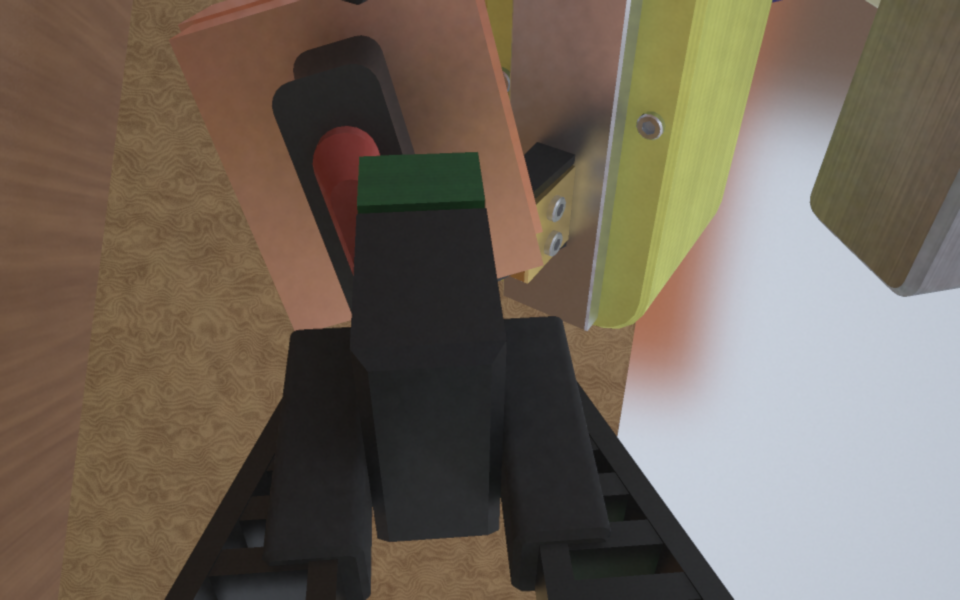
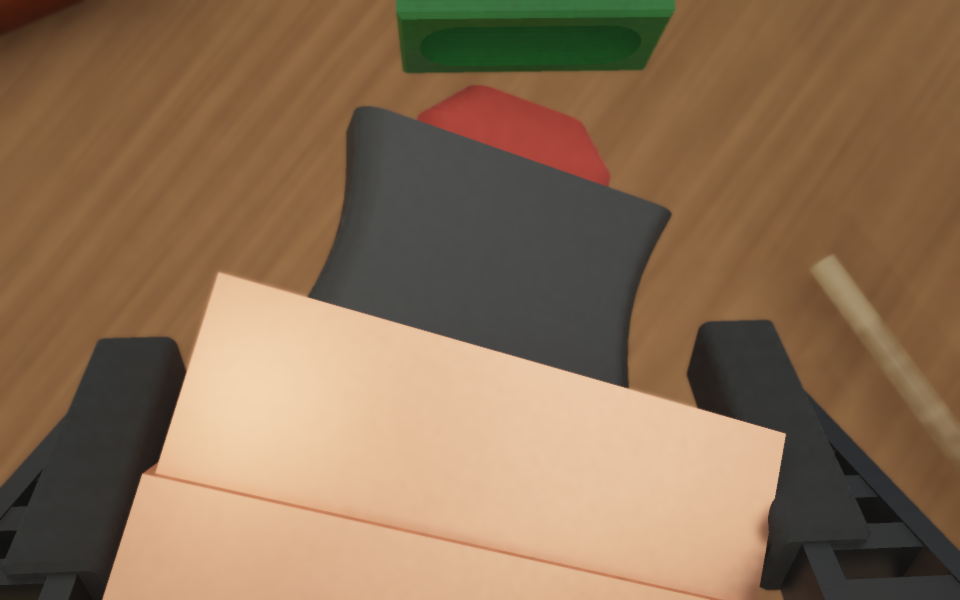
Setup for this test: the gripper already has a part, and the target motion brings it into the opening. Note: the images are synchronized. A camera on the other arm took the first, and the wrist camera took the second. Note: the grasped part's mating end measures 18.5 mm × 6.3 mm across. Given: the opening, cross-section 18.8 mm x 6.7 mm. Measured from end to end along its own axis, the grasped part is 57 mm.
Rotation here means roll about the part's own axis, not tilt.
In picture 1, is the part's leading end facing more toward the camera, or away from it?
toward

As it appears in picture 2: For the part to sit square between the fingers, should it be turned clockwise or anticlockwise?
anticlockwise
